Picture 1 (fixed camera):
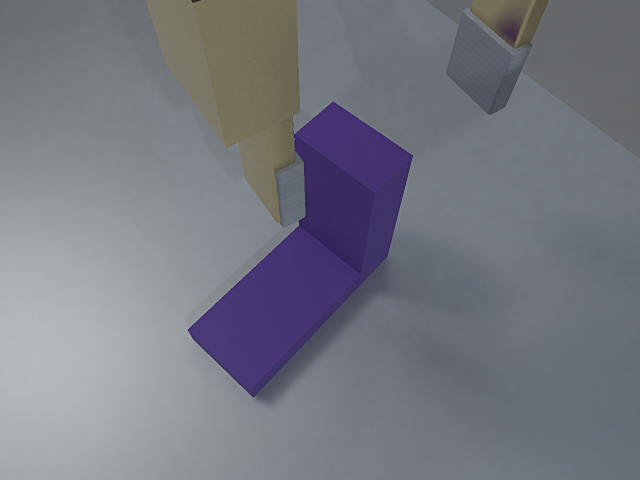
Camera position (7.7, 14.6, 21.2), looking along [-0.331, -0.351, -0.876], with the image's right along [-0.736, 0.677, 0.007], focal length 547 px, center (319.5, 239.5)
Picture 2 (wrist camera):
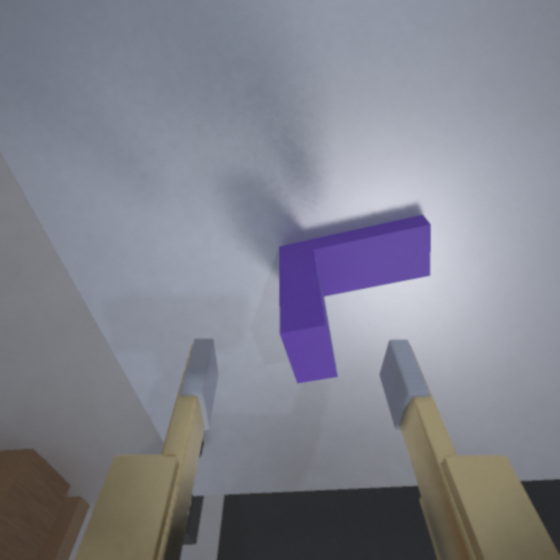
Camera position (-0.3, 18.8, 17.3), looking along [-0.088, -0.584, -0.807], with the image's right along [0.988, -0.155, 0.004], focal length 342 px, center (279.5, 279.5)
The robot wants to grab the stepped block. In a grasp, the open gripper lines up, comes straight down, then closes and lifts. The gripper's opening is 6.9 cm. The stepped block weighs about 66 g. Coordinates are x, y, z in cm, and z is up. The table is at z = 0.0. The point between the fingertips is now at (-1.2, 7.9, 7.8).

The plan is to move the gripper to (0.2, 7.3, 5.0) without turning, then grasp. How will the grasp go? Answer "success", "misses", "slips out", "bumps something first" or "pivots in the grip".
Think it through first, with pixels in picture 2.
Open fingertips: (255, 317) and (397, 318)
Their height above the table: 5.0 cm
Way in: clear.
The fingers overlap it by 2.1 cm from their tips.
Width at the pads: 2.3 cm
Once gripped, the pads press on it head-on.
Weight: about 66 g
Center of mass: (329, 287), 1.4 cm horizontally from the middle of where it's gripped
The pads can hold that.
Answer: success

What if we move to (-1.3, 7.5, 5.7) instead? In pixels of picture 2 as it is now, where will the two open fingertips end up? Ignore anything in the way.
(221, 328) and (368, 329)

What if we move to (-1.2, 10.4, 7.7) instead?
(199, 310) and (384, 311)

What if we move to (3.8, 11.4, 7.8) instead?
(330, 271) and (532, 273)

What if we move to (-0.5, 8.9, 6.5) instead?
(230, 316) and (392, 317)
